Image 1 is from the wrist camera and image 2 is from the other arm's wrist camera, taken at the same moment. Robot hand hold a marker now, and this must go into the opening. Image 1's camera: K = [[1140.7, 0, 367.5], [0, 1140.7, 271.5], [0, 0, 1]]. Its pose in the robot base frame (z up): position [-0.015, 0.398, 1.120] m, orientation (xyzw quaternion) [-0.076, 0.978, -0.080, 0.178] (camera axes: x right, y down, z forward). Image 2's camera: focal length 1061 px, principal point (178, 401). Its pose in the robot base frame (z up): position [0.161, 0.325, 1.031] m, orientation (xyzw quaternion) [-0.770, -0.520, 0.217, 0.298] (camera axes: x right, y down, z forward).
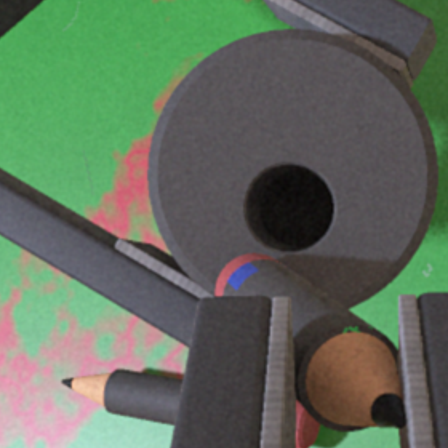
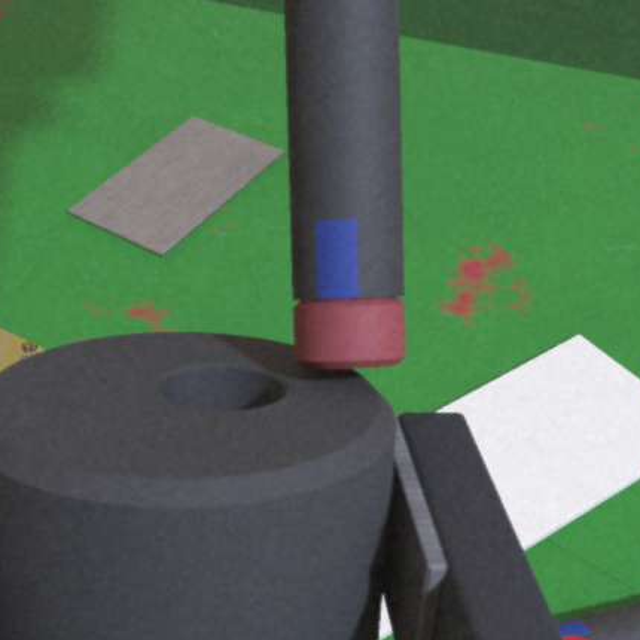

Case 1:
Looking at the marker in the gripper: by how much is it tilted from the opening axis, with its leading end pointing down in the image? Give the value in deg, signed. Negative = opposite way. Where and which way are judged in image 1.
-6

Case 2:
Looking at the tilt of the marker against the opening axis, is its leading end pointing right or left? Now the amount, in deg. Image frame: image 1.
left, 15°

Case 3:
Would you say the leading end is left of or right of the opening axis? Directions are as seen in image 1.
left

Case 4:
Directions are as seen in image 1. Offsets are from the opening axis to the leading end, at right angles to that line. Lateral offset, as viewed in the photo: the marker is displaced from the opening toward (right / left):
Left

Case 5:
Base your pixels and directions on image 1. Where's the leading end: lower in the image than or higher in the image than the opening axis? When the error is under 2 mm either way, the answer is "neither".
lower

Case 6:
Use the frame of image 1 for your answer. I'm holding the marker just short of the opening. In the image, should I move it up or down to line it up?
up
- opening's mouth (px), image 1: (290, 208)
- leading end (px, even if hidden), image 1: (252, 290)
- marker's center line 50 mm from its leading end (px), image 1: (321, 351)
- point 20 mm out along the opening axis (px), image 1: (284, 207)
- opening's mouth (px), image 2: (221, 385)
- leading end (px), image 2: (349, 365)
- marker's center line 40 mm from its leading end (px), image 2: (341, 44)
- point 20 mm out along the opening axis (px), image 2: (224, 229)
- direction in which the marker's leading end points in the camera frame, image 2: [0.04, 1.00, 0.09]
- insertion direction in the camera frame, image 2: [0.00, 0.93, 0.37]
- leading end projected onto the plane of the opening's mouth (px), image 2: (348, 381)
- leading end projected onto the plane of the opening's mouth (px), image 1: (253, 289)
